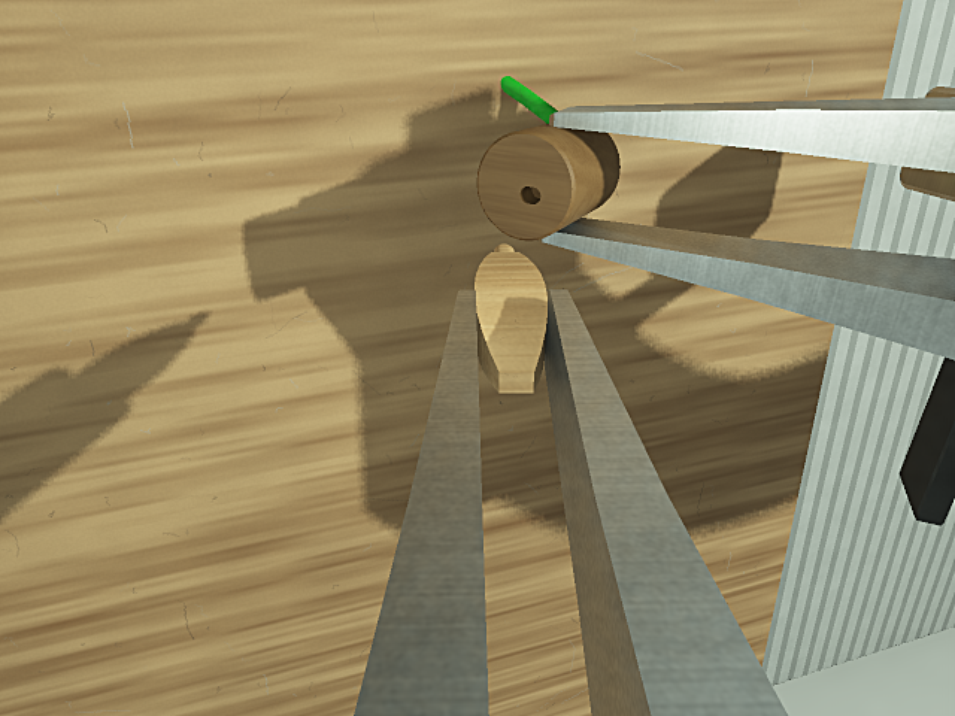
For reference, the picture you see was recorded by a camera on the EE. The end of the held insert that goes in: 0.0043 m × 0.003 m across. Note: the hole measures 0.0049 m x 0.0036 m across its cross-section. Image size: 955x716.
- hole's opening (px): (530, 195)
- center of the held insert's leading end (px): (503, 246)
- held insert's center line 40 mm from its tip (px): (514, 361)
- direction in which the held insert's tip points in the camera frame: [-0.02, -0.60, 0.80]
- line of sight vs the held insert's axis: 28 degrees
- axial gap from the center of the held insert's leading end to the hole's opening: 11 mm
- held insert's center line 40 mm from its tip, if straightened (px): (394, 304)
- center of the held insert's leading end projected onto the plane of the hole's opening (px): (524, 235)
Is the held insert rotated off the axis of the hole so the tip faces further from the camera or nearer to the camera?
further
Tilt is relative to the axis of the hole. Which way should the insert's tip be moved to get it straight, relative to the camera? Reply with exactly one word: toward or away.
toward
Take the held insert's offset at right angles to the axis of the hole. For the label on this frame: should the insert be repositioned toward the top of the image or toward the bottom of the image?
Top
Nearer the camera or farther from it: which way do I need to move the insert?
Nearer the camera.
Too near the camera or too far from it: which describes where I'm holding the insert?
Too far from it.
